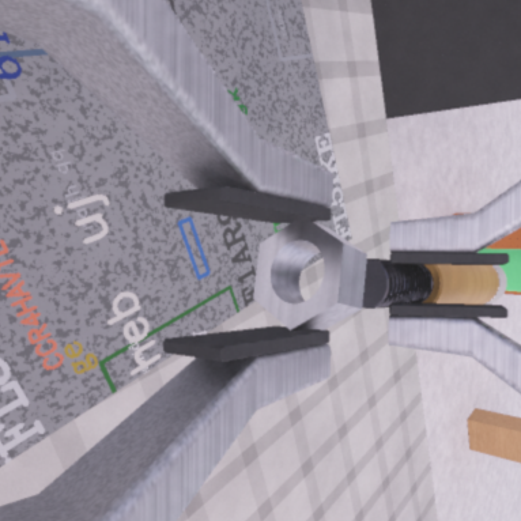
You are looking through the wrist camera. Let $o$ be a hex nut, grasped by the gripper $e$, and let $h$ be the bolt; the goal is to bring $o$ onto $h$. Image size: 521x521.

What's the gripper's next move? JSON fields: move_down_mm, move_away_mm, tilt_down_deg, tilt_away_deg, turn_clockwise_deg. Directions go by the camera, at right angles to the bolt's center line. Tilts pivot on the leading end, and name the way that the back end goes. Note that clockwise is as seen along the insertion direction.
{"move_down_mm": 0.8, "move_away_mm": -2.2, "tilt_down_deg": 9, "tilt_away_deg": 5, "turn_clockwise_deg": 0}
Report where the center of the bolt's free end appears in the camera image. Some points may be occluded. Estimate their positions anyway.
(366, 283)
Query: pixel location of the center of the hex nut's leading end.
(324, 280)
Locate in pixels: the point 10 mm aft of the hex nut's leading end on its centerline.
(297, 271)
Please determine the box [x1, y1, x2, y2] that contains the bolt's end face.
[345, 258, 388, 308]
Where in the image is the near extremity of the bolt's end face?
(388, 283)
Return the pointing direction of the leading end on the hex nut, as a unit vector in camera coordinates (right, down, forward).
[0.44, 0.15, 0.89]
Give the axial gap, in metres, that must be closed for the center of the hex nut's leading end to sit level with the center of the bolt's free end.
0.0133 m
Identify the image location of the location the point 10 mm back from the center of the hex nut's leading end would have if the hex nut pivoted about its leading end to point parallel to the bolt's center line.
(293, 280)
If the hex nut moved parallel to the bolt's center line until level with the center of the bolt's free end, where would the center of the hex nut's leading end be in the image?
(358, 280)
